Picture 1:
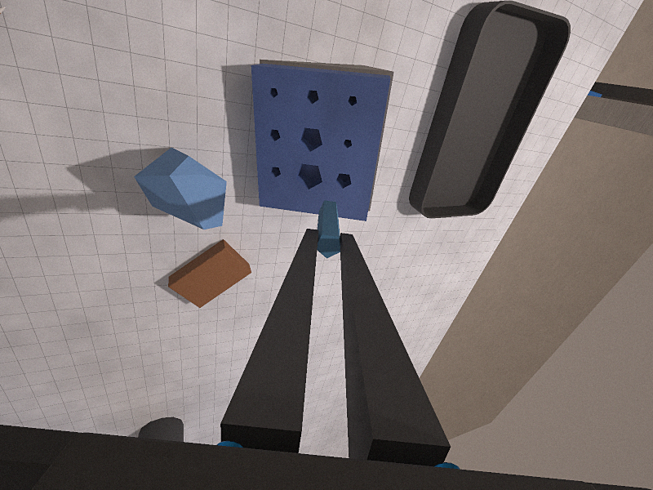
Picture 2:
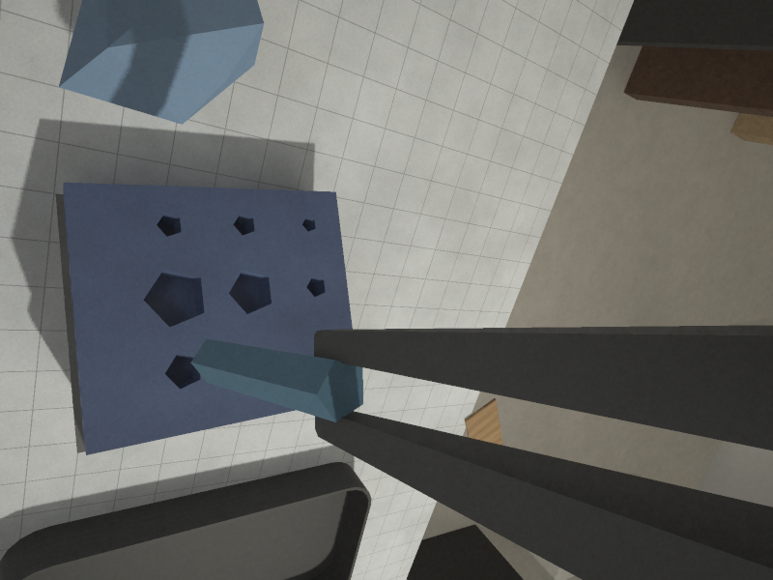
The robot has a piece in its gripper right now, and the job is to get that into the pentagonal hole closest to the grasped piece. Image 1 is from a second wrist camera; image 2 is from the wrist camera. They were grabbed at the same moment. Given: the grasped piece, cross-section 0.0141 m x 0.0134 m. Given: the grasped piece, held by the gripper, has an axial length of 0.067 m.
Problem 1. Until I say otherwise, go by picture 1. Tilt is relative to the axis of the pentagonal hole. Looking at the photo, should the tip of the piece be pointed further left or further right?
It should be pointed further right.

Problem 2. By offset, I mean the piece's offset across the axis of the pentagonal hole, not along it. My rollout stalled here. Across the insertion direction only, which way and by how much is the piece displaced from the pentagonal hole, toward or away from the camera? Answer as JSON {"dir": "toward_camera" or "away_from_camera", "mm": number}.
{"dir": "away_from_camera", "mm": 2}

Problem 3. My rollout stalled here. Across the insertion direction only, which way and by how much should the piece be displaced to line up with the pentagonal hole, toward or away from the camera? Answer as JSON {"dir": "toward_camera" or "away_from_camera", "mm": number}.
{"dir": "toward_camera", "mm": 2}

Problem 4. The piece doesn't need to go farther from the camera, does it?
No, it doesn't.

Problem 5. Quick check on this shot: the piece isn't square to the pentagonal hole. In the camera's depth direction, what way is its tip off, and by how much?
Away from the camera, 12°

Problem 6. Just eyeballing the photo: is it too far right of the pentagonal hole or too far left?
It's too far left.

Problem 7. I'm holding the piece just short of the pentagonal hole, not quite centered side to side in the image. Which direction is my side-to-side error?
Leftward.

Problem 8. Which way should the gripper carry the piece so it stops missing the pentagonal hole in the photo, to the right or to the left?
It should carry it to the right.

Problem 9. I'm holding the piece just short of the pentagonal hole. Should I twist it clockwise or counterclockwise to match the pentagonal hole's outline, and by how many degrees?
Counterclockwise, 3 degrees.

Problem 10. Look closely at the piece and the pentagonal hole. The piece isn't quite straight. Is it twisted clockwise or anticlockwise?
clockwise

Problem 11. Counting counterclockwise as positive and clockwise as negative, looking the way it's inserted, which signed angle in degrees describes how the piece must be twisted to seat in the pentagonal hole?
3°
